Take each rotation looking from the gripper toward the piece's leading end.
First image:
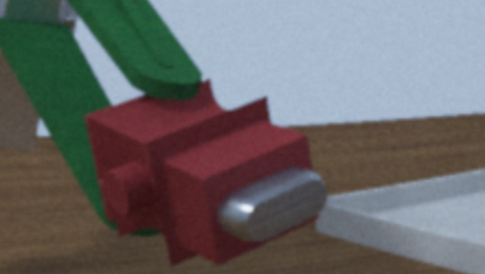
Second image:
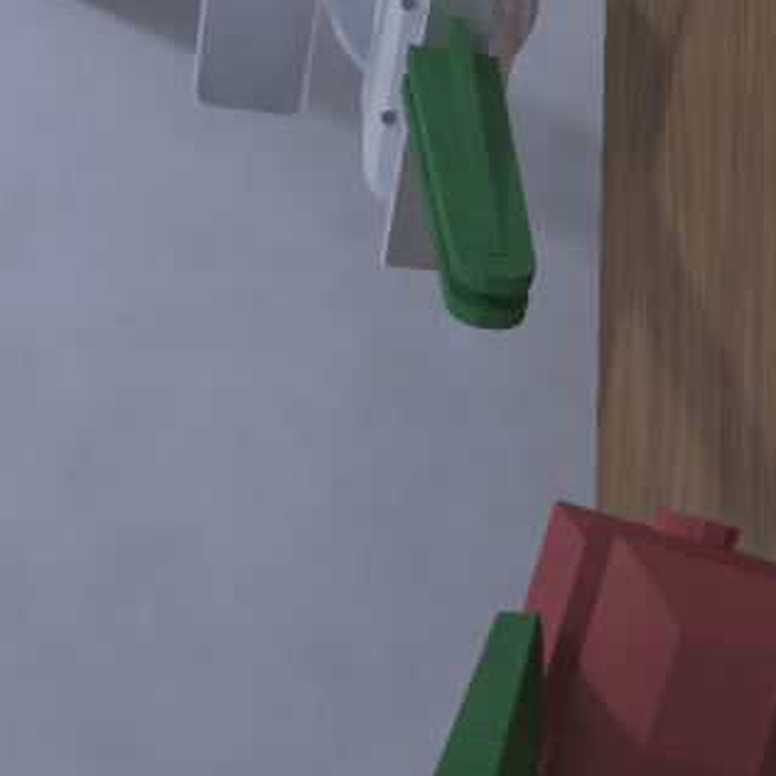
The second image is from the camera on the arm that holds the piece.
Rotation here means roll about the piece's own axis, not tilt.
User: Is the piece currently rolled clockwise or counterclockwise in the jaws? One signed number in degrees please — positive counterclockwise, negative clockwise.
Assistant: -17
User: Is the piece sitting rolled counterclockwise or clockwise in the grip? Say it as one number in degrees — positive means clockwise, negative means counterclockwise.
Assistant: 17
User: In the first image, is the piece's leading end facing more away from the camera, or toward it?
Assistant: Toward
